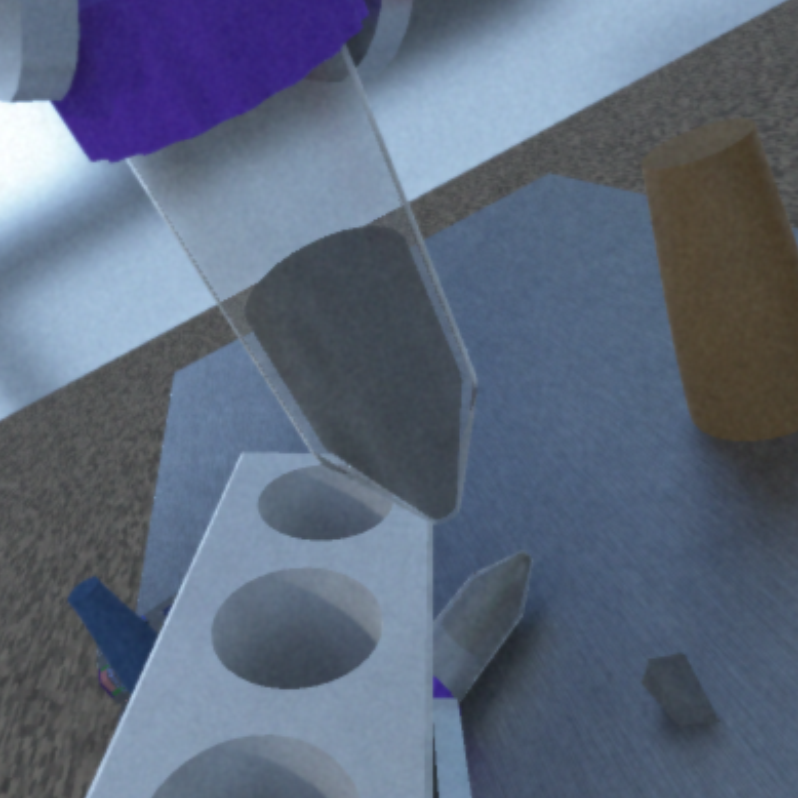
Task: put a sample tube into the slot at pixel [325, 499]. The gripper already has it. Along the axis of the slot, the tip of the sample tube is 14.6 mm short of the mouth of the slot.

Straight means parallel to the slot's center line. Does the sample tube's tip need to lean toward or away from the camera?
It needs to lean toward the camera.

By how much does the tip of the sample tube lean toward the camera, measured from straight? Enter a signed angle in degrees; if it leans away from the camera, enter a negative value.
-14°

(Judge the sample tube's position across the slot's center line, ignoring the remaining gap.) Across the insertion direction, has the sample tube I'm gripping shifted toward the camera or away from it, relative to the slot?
It has shifted toward the camera.

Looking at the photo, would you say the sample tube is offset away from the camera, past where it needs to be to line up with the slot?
No

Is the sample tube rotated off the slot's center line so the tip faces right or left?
Right

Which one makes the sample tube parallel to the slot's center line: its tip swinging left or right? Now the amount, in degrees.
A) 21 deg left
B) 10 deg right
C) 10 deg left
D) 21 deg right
A
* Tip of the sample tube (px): (441, 508)
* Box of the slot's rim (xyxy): [257, 464, 393, 540]
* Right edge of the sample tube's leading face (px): (460, 503)
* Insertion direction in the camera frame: [0.01, 0.89, 0.46]
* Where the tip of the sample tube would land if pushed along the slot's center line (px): (439, 572)
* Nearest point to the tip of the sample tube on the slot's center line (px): (323, 441)
